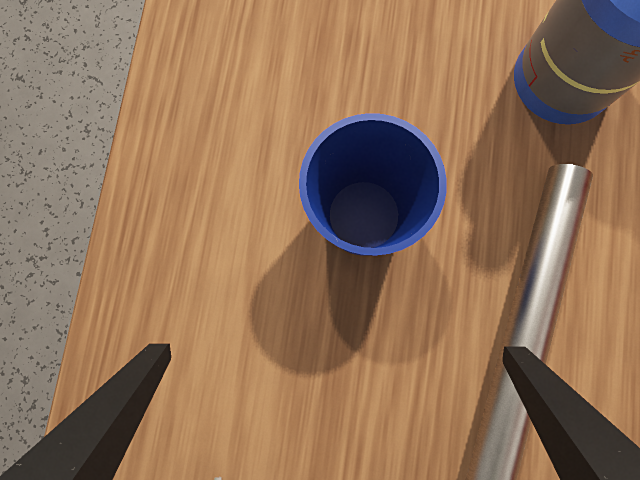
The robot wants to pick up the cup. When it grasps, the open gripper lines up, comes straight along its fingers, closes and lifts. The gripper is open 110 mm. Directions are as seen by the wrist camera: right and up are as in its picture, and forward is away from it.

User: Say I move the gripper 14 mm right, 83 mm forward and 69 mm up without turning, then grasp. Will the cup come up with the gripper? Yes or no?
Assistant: Yes

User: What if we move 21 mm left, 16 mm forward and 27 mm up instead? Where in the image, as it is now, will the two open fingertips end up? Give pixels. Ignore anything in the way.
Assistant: (128, 266) and (428, 267)

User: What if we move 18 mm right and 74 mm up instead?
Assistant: (224, 129) and (558, 127)
